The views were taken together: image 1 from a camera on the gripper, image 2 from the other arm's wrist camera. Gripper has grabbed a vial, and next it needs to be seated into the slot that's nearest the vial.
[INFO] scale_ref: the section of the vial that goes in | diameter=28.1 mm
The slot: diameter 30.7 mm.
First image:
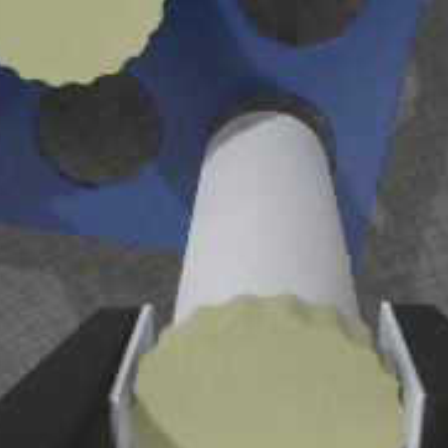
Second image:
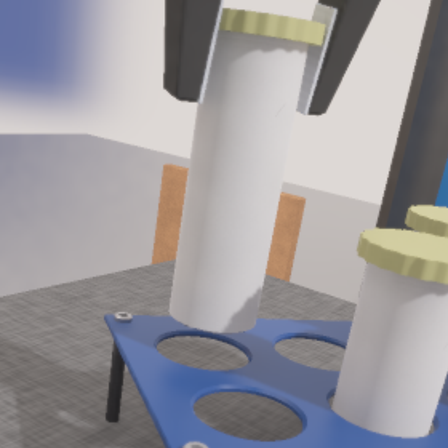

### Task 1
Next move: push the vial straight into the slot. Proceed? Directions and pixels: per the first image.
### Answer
Not yet. Move the vial 1.1 mm right. Then guide it straight in.
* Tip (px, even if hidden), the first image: (265, 169)
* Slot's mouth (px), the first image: (269, 154)
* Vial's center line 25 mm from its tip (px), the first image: (265, 216)
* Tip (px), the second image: (211, 318)
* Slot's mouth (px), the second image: (203, 349)
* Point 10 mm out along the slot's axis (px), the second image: (207, 320)
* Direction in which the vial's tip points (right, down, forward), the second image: [-0.13, 0.91, 0.39]
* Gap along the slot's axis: 10.7 mm
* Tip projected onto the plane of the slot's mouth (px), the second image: (207, 349)
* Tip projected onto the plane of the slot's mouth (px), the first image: (264, 152)

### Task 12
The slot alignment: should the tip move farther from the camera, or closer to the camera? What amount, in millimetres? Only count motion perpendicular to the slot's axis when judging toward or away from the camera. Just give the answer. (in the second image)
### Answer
0.1 mm closer
